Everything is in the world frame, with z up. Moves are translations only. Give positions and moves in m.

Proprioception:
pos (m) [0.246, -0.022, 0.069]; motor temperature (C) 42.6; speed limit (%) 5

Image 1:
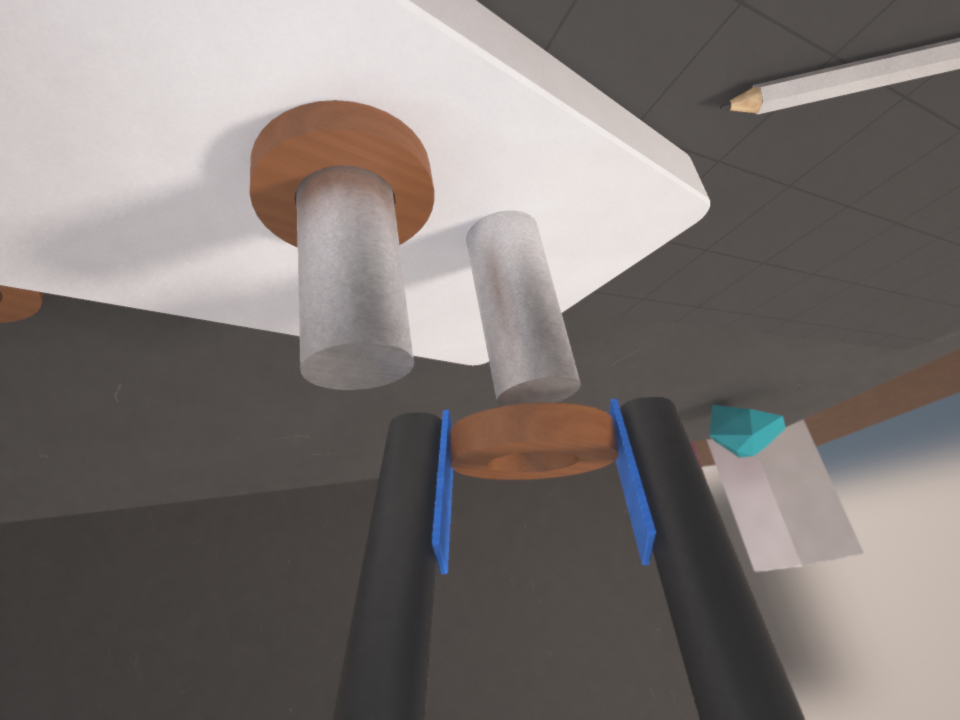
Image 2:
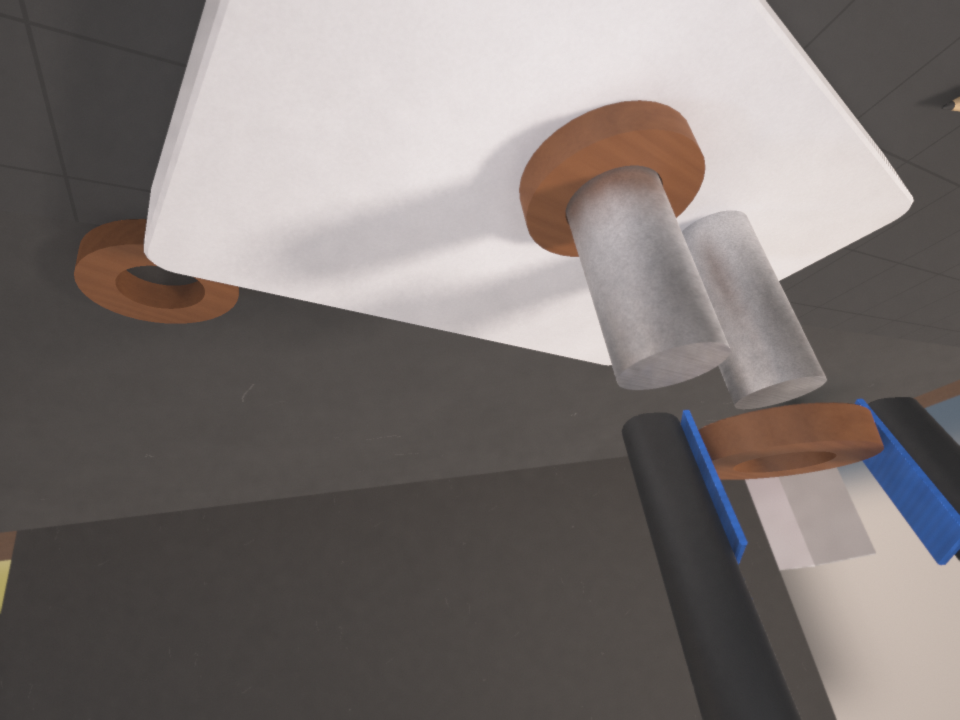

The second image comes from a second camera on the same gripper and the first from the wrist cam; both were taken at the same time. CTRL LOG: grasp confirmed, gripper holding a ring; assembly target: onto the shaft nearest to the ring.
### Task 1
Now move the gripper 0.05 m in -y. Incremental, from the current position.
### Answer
[0.000, -0.050, 0.000]

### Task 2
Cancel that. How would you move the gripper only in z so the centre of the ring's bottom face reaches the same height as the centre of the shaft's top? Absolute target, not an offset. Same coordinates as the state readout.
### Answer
[0.246, -0.022, 0.062]
